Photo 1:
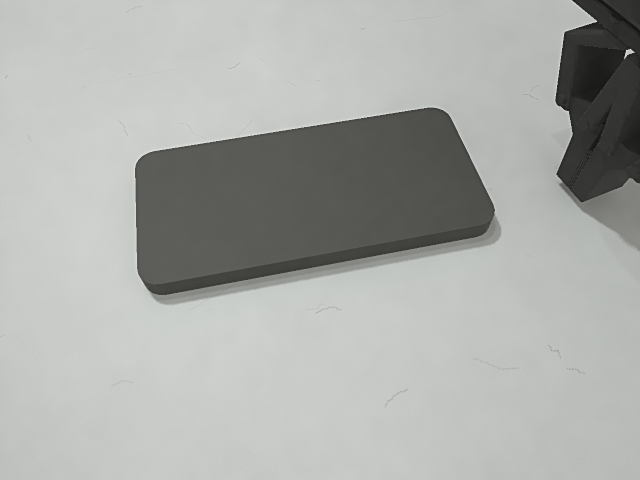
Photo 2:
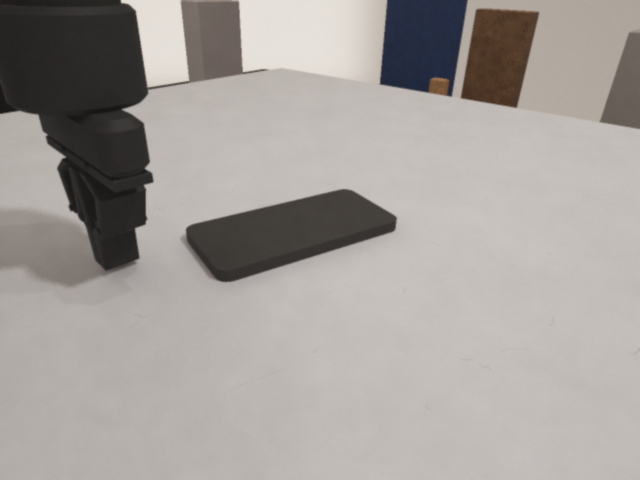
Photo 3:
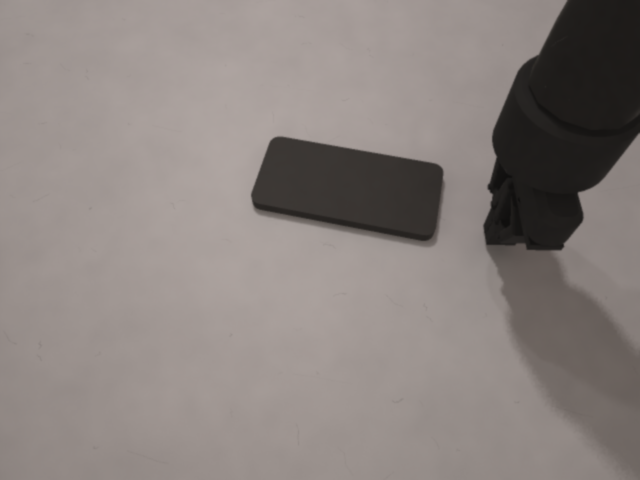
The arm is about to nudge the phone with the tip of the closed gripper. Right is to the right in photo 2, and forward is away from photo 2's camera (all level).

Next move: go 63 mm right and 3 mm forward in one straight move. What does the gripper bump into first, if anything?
The phone
